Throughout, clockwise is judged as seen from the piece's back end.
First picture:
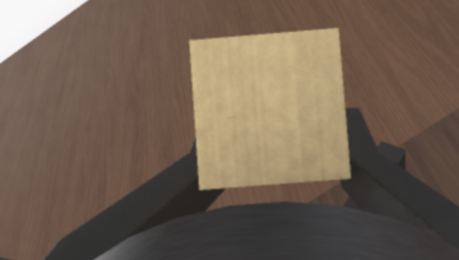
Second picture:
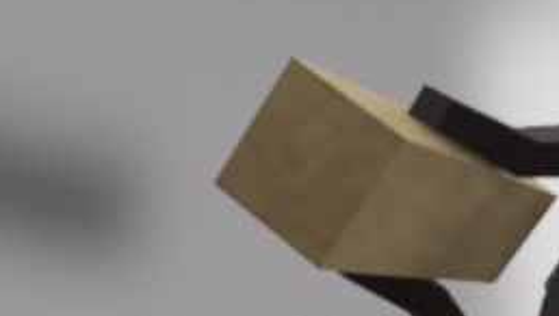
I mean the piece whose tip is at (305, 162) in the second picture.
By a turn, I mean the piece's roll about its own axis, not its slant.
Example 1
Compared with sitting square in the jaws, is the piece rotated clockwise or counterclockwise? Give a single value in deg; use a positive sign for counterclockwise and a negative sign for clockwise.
4
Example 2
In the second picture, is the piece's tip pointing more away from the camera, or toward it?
Toward
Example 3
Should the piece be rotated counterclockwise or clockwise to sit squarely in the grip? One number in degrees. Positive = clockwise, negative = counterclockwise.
4
